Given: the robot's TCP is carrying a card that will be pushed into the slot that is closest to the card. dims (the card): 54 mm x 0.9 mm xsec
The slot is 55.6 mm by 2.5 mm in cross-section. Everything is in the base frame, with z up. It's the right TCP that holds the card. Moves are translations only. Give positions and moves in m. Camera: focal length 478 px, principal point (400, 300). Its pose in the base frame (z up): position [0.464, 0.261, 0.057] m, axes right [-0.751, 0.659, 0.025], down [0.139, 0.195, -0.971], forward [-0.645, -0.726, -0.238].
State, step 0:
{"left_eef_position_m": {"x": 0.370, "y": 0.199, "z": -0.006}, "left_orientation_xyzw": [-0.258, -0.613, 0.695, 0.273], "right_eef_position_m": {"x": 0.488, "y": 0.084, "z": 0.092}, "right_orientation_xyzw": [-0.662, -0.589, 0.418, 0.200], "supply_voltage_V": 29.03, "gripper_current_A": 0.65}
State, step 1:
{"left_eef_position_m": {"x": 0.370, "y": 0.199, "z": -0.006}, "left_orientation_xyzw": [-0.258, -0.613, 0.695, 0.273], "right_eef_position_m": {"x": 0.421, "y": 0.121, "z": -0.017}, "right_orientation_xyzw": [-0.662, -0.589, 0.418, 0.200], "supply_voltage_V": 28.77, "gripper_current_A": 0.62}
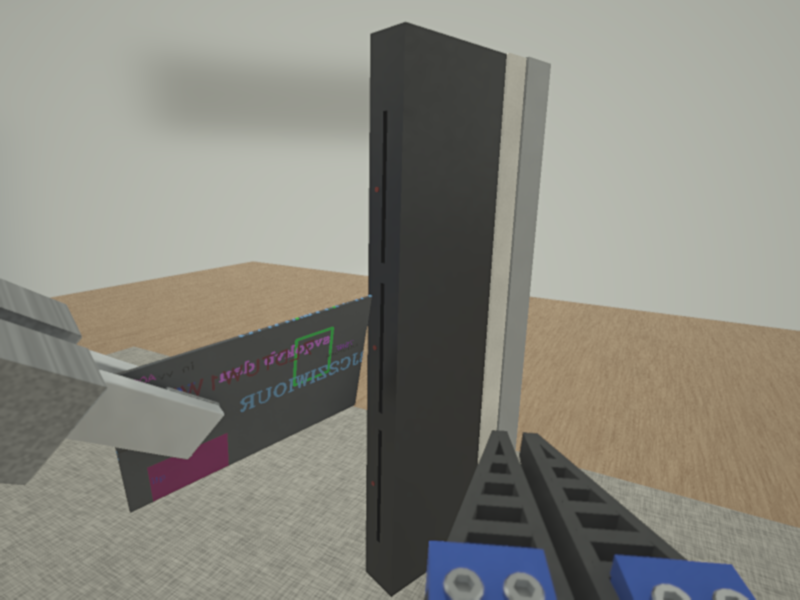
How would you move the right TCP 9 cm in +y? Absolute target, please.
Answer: {"x": 0.421, "y": 0.211, "z": -0.017}
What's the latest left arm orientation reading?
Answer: [-0.258, -0.613, 0.695, 0.273]
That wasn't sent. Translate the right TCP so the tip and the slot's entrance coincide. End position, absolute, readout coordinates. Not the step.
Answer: {"x": 0.410, "y": 0.119, "z": -0.018}
